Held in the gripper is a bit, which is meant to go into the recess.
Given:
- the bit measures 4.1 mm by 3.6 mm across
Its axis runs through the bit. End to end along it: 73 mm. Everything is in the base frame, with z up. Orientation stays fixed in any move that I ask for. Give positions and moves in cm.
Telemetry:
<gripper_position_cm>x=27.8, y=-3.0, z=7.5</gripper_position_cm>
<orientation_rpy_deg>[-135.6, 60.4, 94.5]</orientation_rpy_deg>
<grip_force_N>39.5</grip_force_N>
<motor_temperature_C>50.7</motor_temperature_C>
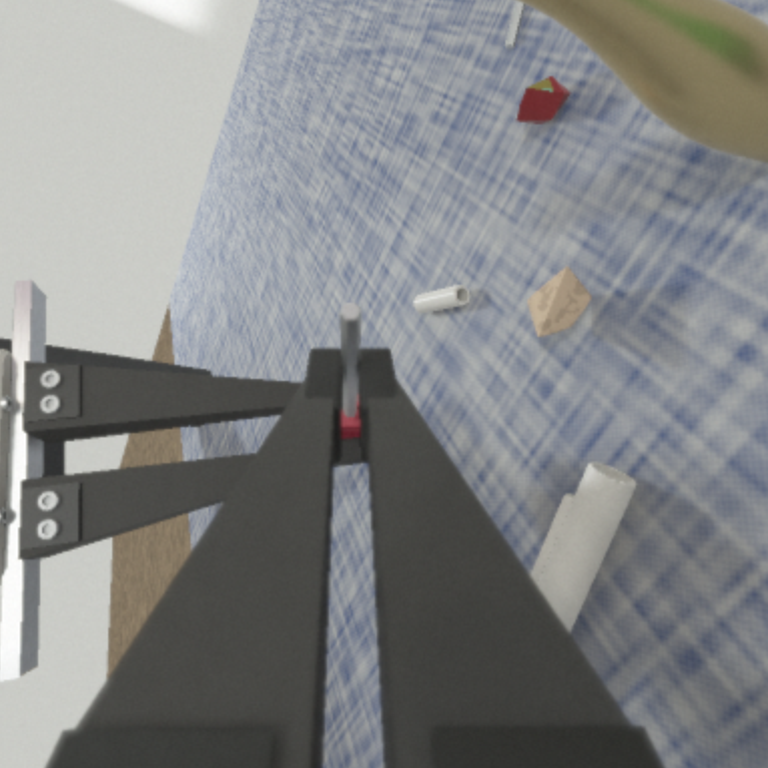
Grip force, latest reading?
39.5 N
